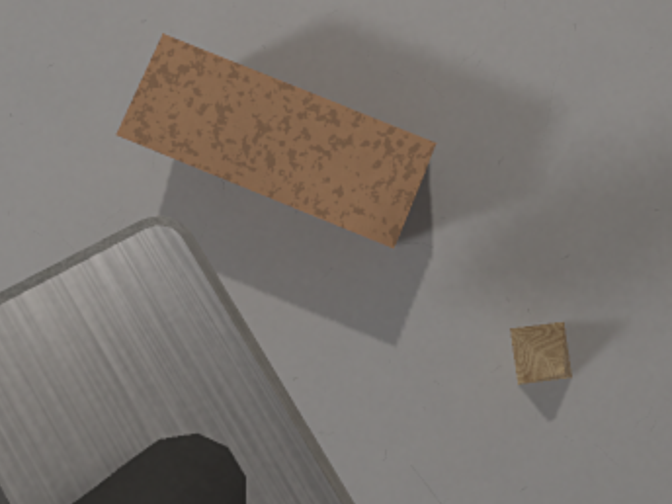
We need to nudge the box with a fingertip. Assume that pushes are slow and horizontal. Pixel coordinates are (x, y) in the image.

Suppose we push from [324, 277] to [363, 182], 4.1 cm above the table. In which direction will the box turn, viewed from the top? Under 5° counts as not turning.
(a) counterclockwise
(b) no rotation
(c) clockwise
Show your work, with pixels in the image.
In the image, it goes mostly up.
The center of mass is at [290, 149].
The push's line passes right of the center of mass.
Pushing up, right of the center of mass, turns it counterclockwise.
Answer: a
